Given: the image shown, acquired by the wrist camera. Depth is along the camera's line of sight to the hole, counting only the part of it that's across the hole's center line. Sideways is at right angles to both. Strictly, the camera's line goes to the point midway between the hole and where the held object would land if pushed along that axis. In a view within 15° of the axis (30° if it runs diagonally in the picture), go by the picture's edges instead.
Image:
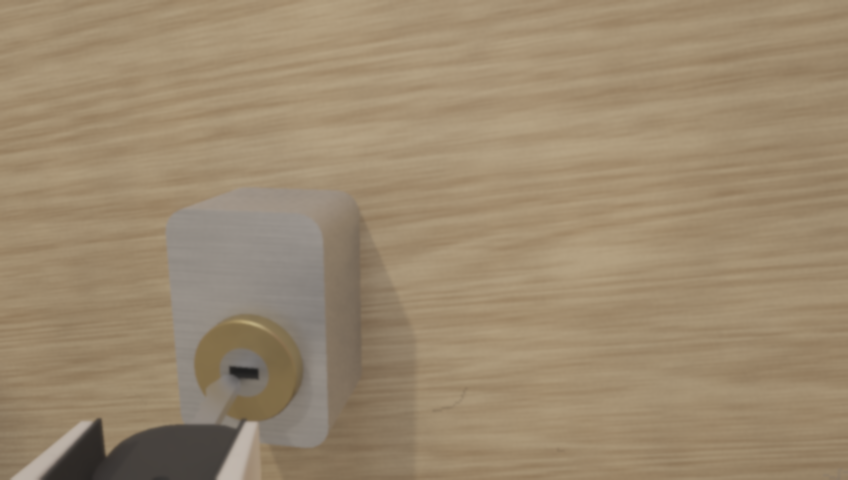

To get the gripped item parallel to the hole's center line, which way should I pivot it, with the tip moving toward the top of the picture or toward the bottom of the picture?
Down
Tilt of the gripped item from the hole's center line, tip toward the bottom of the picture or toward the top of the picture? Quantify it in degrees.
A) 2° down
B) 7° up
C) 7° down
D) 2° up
B
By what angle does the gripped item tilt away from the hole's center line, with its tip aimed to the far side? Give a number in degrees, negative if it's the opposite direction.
8
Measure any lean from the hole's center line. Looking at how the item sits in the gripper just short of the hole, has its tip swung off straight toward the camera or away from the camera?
Its tip has swung 8° away from the camera.
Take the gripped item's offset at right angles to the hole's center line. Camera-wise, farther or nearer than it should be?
Farther
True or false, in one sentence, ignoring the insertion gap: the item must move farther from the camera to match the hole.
False, it must not move farther from the camera.
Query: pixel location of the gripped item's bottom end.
[228, 379]
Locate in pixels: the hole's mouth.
[244, 372]
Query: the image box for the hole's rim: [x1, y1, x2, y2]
[228, 365, 259, 379]
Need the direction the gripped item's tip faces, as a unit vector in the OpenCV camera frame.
[-0.01, -0.22, 0.98]
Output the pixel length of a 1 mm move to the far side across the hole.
3.3
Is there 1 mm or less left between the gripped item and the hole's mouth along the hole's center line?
Yes
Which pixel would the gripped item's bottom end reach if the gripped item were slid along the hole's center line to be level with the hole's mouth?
[229, 379]
